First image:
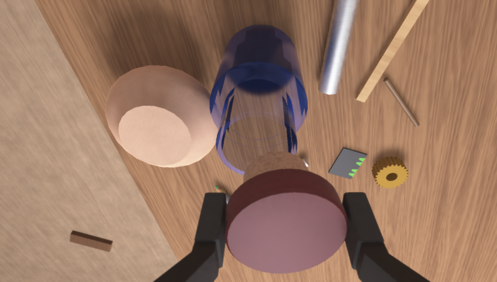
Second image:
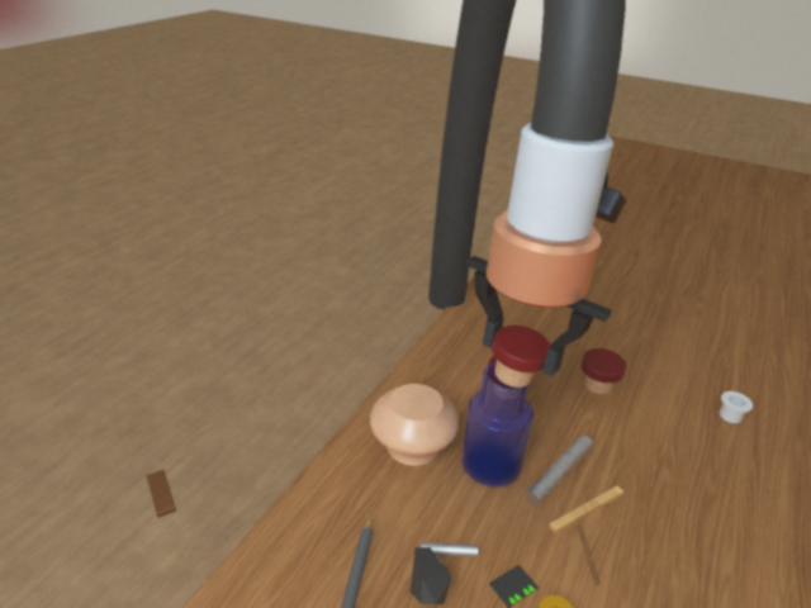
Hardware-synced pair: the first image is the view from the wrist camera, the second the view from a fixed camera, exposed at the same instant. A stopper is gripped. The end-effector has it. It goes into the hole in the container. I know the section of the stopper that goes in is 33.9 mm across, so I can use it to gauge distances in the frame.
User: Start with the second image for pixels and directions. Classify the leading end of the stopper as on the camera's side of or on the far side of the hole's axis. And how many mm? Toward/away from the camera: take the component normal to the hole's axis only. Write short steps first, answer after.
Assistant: The second image: leading end at [513, 374], hole at [506, 375]
The first image: leading end at [275, 177], hole at [256, 147]
Let g be the gap along the axis, d the offset away from the second image's camera, and s the offset to the right in the second image
s ≈ 5.1 mm
In the second image it looks 2.3 mm out along the axis: 0.78 g + 0.63 d = 2.3
In the first image it looks 14.2 mm out along the axis: 0.59 g - 0.72 d - 0.37 s = 14.2
Solving: g = 12.6 mm, d = -12.0 mm
Answer: Camera's side, 12.0 mm

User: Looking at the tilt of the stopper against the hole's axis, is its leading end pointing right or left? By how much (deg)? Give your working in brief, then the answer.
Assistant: Leading end at [513, 374]
30 mm back along its center line: [521, 347]
If it were straight, that would be at [518, 346]
The difference has a component of 3.9 px right
At about 1.24 px/mm, that's 3.9 / 1.24 = 3.1 mm
Its tail end leans asin(3.1 / 30) = 6° that way, so its leading end points left
Answer: Left, 6°

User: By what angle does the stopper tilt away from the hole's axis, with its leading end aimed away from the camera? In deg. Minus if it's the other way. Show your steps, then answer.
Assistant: If it were straight, the stopper would be seen about 51° from end-on
It's seen about 51° from end-on
Its tail end leans 51 - 51 = 0°
Answer: 0

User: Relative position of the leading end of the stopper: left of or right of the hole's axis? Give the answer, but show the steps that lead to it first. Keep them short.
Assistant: Leading end at [513, 374], hole at [506, 375]
Gap along the axis ≈ 12.6 mm
Pushed straight in, it lands at [511, 385]
Its miss has a component of 6.0 px right
Scale that way ≈ 1.18 px/mm
Offset = 6.0 / 1.18 = 5.1 mm
Answer: Right
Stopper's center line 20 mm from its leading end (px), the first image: [281, 208]
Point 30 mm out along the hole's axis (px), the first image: [254, 190]
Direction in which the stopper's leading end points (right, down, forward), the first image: [-0.05, -0.54, 0.84]
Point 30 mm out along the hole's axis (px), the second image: [511, 348]
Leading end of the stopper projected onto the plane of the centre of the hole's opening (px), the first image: [275, 161]
